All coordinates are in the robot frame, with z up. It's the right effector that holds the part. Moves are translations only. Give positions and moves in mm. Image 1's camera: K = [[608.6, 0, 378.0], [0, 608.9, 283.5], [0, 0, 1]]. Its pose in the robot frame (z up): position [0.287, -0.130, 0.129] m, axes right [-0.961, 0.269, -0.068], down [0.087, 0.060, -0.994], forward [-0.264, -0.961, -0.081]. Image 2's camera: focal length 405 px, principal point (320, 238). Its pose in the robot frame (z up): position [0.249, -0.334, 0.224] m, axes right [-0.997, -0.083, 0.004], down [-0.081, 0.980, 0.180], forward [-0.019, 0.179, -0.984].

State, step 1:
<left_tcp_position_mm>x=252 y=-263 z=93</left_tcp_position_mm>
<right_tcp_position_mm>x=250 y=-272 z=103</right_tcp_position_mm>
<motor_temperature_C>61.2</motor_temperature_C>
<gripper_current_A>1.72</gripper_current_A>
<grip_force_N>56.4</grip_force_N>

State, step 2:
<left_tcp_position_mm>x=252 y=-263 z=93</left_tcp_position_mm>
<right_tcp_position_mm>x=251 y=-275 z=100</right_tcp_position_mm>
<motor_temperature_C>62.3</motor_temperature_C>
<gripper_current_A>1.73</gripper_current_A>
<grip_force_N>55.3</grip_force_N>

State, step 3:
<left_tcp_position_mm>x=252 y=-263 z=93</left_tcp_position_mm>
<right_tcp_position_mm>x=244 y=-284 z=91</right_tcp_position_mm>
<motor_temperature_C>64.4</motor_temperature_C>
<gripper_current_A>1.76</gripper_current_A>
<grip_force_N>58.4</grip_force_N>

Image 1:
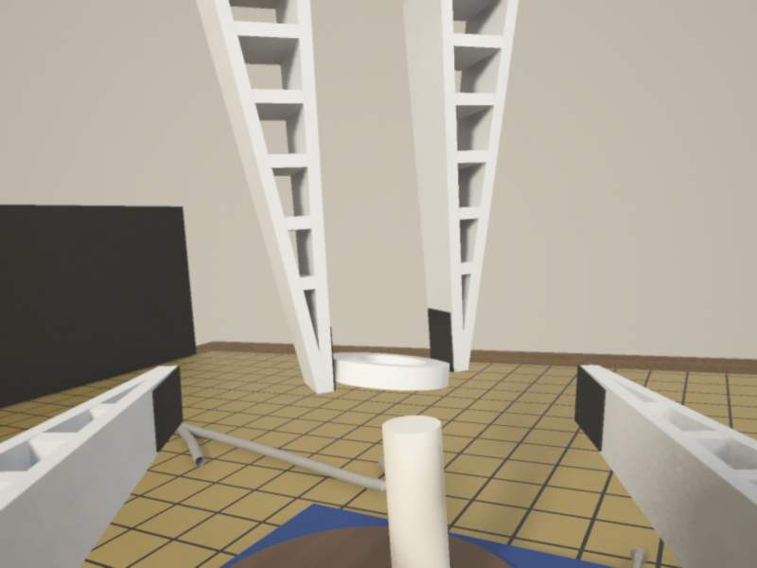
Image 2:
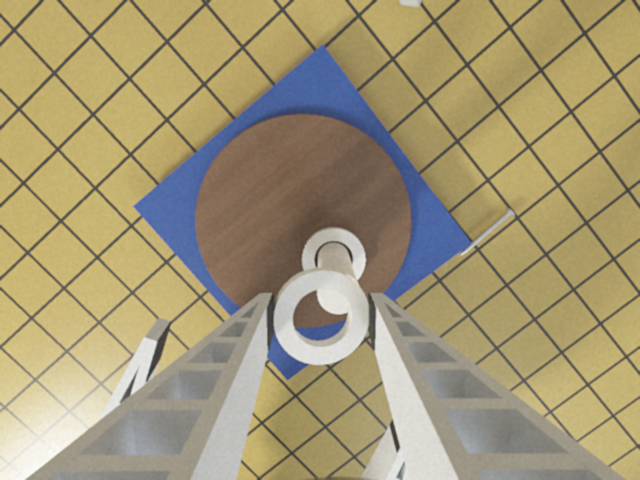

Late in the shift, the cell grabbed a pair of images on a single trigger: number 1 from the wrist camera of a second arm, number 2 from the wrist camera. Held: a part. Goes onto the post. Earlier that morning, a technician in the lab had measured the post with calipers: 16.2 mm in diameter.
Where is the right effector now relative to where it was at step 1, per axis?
x=-6 y=-12 z=-12
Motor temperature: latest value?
64.4 C
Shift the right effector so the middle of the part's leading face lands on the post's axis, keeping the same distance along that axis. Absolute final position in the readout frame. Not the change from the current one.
x=237 y=-287 z=91
